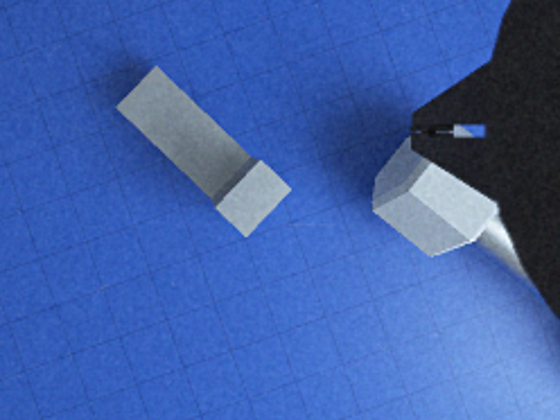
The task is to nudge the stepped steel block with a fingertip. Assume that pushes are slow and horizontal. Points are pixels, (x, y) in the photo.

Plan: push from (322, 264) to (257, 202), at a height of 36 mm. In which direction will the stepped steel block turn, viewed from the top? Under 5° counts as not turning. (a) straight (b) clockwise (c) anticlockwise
a
